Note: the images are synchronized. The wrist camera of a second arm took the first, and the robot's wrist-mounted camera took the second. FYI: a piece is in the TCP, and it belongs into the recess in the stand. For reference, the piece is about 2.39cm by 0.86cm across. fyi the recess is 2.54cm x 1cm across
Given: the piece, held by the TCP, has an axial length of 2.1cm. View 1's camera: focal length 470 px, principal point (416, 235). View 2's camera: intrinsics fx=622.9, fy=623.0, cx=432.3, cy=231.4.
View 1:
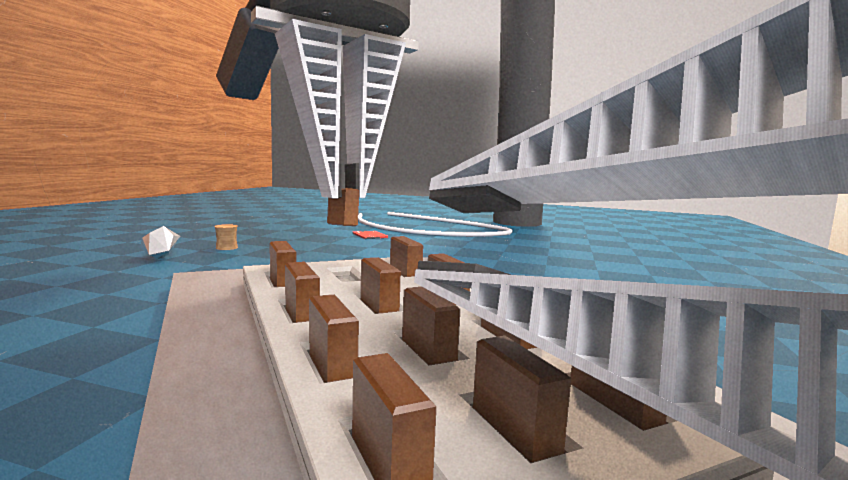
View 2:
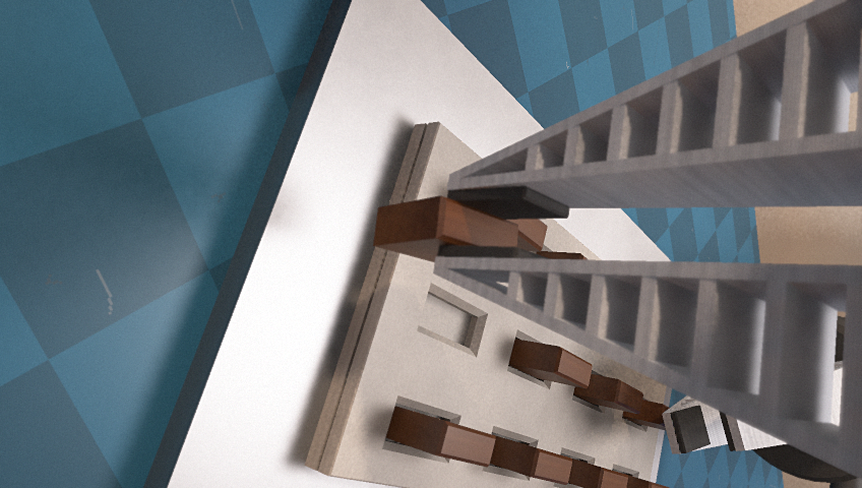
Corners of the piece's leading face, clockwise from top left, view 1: (328, 224), (339, 225), (355, 226), (344, 225)
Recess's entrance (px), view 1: (347, 273)
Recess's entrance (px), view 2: (454, 321)

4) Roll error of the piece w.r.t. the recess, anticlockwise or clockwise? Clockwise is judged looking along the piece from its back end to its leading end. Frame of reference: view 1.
Anticlockwise
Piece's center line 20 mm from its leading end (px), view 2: (478, 231)
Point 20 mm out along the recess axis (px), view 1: (347, 234)
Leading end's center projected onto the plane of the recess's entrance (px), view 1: (341, 254)

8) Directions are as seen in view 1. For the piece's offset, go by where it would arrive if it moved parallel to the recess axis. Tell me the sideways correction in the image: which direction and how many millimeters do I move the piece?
Right, 3 mm

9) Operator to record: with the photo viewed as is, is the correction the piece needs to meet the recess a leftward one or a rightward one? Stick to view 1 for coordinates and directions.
Rightward
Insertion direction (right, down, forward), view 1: [-0.04, 0.98, 0.17]
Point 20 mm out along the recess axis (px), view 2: (511, 330)

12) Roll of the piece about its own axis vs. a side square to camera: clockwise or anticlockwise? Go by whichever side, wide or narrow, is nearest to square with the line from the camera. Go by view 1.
Anticlockwise
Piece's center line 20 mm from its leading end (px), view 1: (343, 191)

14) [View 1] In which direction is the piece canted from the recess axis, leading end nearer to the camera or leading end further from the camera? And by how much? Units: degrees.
Nearer, 8°

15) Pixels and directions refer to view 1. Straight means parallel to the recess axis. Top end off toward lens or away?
away

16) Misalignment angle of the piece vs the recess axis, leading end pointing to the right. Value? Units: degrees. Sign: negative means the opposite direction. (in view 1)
-2

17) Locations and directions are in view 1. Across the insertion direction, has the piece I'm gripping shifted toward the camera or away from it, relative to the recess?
It has shifted away from the camera.
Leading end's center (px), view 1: (341, 225)
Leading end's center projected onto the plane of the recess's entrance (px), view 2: (361, 236)
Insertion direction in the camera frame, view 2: [-0.75, -0.03, 0.67]
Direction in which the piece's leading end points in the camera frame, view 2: [-0.69, 0.09, 0.72]
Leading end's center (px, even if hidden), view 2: (413, 239)
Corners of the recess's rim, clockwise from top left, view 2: (433, 291), (483, 317), (474, 349), (423, 326)
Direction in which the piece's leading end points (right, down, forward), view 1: [-0.06, 1.00, 0.03]
